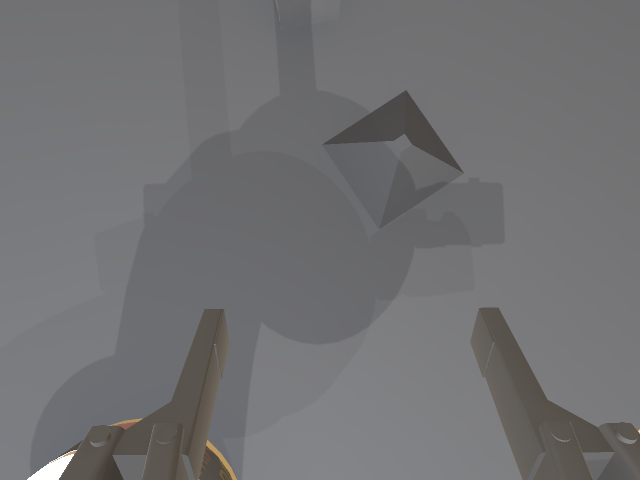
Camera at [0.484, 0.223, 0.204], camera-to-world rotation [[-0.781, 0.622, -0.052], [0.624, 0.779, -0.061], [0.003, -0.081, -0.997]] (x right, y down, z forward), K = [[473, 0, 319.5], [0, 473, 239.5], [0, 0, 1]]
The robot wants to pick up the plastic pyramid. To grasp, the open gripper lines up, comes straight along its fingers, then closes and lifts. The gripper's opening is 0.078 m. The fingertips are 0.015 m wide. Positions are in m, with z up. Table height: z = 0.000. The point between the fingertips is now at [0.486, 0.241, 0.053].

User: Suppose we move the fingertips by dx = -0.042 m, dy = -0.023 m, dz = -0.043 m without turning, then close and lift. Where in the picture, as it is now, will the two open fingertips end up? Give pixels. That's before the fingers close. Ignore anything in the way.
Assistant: [293, 207] and [482, 206]

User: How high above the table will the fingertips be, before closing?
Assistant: 0.011 m

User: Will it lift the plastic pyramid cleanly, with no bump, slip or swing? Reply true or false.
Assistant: false
